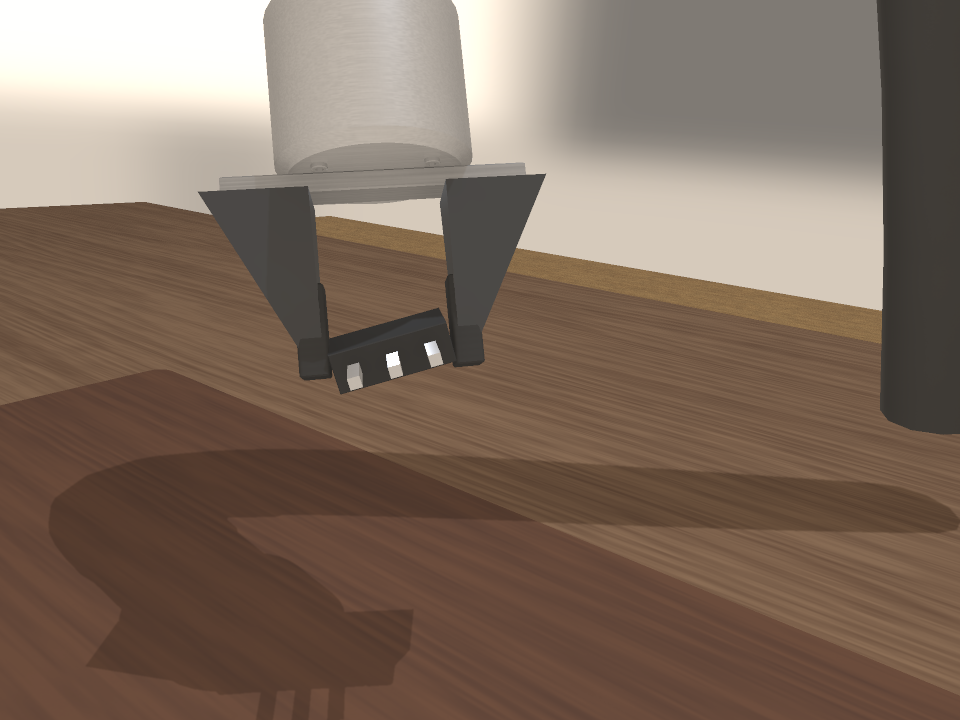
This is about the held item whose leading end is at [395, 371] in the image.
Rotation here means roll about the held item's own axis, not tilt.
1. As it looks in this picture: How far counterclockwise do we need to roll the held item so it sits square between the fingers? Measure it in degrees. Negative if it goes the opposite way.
-12
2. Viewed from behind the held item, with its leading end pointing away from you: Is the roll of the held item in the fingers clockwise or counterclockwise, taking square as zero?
clockwise
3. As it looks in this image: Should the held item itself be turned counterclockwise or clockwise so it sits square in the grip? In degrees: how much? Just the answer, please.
12° clockwise
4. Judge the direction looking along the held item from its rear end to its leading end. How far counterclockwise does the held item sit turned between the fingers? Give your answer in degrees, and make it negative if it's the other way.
-12
